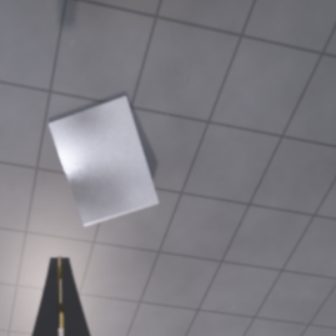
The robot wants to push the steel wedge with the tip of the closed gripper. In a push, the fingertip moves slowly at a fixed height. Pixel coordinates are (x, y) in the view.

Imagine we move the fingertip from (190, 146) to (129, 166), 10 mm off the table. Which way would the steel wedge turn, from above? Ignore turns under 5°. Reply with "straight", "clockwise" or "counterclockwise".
straight

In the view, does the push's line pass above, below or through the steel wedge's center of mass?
Through it

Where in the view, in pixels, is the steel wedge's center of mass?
(107, 173)
